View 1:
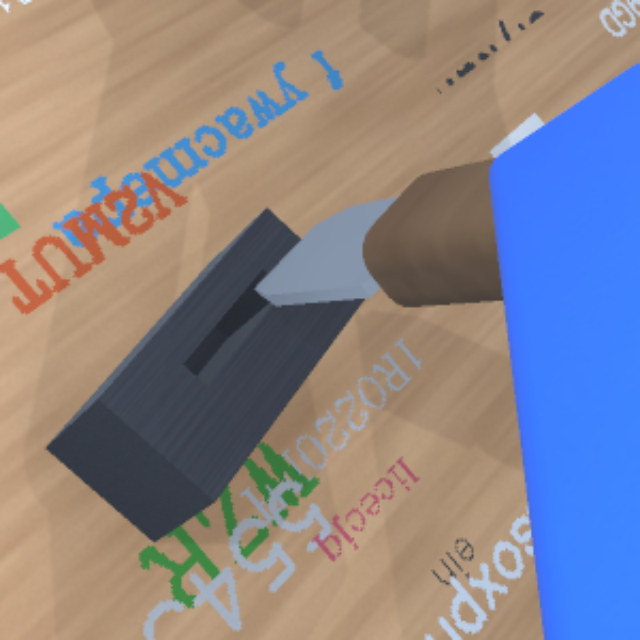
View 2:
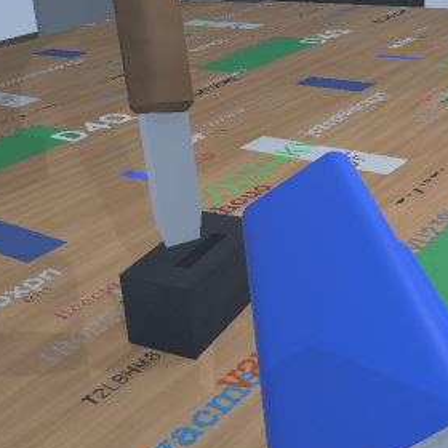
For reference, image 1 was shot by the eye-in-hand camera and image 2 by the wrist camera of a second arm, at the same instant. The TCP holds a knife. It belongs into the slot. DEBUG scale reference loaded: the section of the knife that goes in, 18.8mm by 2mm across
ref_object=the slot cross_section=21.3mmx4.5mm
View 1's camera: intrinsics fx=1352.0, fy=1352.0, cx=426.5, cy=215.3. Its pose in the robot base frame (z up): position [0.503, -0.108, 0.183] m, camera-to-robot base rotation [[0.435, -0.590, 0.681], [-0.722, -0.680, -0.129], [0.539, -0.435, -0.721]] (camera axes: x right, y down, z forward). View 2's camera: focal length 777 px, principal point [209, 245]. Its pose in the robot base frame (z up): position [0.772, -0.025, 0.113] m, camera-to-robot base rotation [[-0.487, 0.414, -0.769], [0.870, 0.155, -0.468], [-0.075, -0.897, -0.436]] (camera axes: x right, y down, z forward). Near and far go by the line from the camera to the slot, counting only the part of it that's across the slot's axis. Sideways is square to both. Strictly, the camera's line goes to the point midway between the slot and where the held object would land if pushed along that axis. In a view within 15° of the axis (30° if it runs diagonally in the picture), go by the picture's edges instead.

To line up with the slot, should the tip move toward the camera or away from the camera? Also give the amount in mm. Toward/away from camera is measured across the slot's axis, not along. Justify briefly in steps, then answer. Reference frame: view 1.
View 1: tip at [287, 258], slot at [235, 325]
View 2: tip at [183, 242], slot at [201, 250]
Let g be the gap along the axis, d the offset away from view 1's camera, and s the offset downward in view 1
s ≈ -2.3 mm
In view 1 it looks 11.8 mm out along the axis: 0.57 g + 0.82 d + 0.01 s = 11.8
In view 2 it looks 2.3 mm out along the axis: 0.9 g - 0.34 d + 0.28 s = 2.3
Solving: g = 6.9 mm, d = 9.6 mm
=> toward, 9.6 mm

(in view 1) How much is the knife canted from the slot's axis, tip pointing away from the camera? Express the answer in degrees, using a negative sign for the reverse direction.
14

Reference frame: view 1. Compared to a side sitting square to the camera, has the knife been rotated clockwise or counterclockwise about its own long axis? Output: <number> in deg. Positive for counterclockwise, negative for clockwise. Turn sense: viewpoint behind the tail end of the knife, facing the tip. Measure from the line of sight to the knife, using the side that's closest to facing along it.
35

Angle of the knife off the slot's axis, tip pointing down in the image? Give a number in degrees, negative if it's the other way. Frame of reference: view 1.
-15

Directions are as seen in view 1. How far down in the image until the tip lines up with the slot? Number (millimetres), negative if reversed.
2.3

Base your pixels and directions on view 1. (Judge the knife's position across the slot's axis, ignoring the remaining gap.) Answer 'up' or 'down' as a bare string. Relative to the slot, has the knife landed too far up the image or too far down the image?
up

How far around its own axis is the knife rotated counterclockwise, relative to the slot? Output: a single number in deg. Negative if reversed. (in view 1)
-1

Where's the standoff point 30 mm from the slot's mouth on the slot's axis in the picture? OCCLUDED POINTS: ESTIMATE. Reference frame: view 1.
[338, 236]

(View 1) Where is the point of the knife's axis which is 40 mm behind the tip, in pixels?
[445, 235]

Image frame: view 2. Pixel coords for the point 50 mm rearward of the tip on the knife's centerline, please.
[153, 43]

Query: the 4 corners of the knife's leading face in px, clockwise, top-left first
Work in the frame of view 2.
[166, 247], [196, 238], [199, 238], [169, 246]

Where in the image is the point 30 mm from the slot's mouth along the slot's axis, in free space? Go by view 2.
[191, 143]

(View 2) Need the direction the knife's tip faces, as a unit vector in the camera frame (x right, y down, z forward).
[0.15, 0.98, 0.10]

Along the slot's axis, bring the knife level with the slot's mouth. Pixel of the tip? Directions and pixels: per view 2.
[185, 266]

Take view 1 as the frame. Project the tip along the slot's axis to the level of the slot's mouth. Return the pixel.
[265, 278]

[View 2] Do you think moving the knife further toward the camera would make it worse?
Yes

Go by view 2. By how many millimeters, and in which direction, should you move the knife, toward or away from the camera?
8.8 mm away from the camera
